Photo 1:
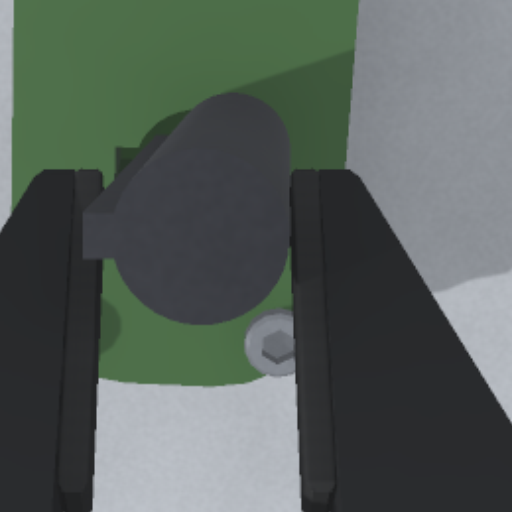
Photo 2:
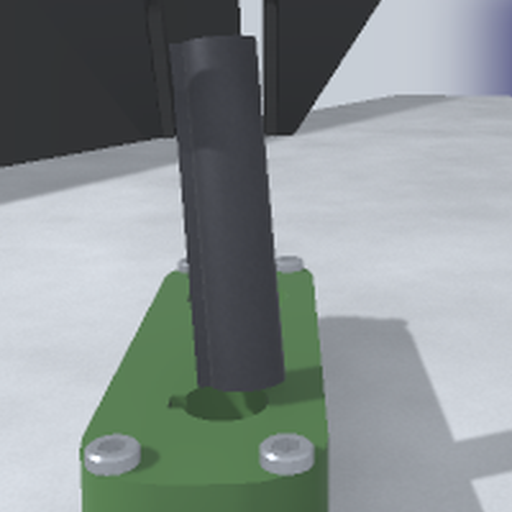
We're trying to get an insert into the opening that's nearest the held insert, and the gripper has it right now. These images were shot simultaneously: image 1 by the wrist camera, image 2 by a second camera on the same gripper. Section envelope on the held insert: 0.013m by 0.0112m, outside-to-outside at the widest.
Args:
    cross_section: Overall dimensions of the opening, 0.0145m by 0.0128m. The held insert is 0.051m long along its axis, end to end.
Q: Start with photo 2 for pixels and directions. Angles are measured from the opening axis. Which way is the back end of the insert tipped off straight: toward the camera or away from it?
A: The back end is tipped away from the camera.
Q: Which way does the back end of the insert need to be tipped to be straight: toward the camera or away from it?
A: The back end needs to be tipped toward the camera.
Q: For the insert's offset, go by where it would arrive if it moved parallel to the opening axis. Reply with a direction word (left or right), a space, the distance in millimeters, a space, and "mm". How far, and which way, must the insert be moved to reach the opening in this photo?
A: left 3.4 mm
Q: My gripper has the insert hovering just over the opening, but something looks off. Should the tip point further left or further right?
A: Further left.
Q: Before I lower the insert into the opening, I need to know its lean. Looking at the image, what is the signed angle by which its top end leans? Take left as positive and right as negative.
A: 3°
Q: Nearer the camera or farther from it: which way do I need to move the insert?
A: Nearer the camera.
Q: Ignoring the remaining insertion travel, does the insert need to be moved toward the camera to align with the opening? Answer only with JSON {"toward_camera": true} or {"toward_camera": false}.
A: {"toward_camera": true}
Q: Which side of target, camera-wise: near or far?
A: Far.
